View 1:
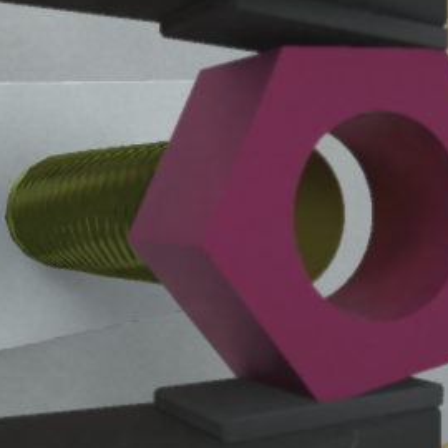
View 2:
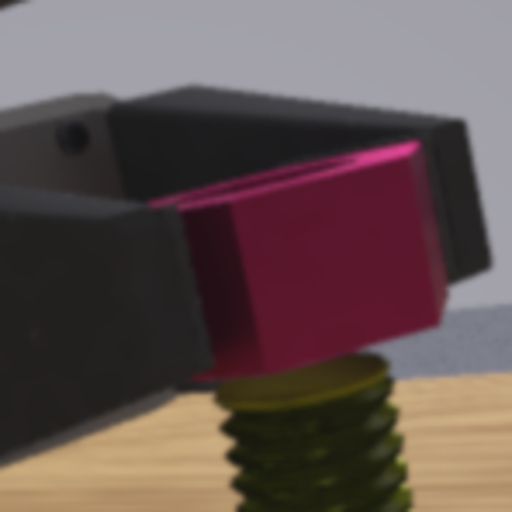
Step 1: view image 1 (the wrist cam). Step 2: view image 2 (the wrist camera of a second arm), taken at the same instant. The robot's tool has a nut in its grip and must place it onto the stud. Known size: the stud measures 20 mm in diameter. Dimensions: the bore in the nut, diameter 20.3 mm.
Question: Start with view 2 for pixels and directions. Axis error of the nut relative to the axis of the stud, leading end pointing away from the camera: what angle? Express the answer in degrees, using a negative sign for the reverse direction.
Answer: -2
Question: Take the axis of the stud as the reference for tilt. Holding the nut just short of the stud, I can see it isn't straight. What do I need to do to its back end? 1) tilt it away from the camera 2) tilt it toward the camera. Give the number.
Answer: 2
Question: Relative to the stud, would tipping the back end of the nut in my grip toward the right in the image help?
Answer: Yes
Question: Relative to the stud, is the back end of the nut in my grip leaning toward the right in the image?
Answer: No
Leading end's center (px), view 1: x=296, y=214
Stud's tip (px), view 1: x=278, y=215
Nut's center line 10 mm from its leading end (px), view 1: x=346, y=215
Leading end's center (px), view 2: x=295, y=340
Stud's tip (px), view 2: x=300, y=373
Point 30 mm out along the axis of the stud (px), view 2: x=249, y=89
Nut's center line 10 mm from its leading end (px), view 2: x=275, y=248
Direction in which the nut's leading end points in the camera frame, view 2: [0.23, 0.95, 0.23]
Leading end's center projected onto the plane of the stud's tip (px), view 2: x=300, y=373
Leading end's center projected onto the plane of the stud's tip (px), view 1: x=279, y=214
